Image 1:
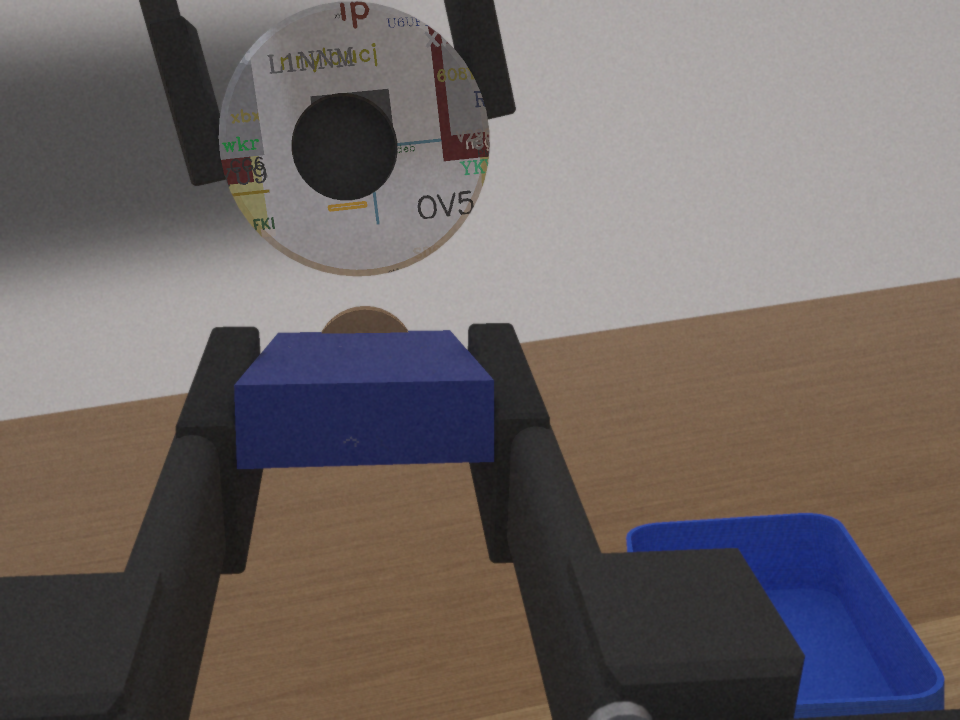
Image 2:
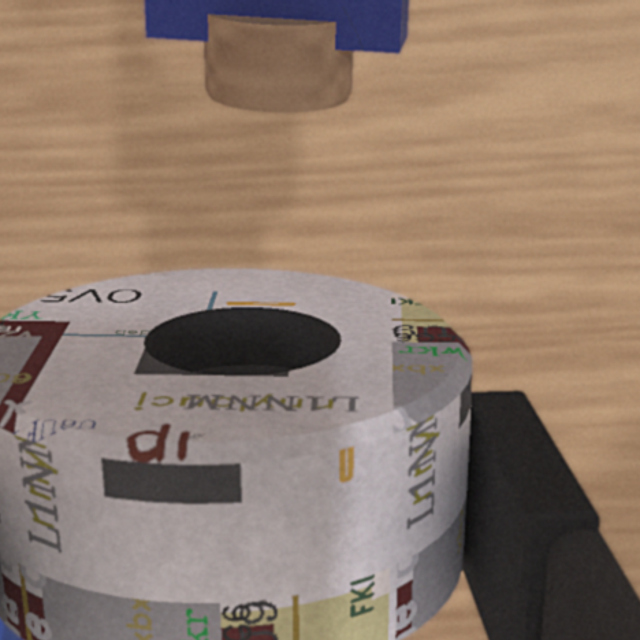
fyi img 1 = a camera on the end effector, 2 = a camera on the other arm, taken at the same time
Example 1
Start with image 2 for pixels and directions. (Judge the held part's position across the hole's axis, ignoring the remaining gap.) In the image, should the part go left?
Yes

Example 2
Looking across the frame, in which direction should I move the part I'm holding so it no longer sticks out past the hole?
To the left.

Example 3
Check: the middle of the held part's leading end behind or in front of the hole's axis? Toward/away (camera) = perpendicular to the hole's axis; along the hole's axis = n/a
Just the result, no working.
behind

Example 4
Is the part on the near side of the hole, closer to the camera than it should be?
No

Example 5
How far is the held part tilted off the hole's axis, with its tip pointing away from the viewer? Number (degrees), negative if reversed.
3

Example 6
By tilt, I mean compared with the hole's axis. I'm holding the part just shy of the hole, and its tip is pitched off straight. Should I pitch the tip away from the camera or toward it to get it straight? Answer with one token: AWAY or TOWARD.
TOWARD

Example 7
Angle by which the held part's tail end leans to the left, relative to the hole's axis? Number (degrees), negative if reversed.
-1

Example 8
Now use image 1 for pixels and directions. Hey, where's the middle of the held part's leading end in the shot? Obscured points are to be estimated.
[365, 354]

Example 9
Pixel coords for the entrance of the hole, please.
[344, 147]

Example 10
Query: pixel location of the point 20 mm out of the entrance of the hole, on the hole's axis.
[346, 142]

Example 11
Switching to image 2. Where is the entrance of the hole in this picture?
[243, 339]

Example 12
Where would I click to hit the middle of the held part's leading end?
[278, 95]

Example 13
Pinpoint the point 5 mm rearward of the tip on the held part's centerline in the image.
[278, 51]

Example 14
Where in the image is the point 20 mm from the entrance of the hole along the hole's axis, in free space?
[236, 135]

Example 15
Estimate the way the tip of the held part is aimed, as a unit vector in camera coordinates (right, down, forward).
[-0.04, 0.87, 0.49]

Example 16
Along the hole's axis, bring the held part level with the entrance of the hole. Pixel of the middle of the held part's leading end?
[281, 235]

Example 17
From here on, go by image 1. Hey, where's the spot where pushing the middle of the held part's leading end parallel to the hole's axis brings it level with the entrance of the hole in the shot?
[362, 340]

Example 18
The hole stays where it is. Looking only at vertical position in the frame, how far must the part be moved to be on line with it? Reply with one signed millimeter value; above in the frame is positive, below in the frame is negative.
+36.4 mm

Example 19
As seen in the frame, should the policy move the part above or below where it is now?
Above
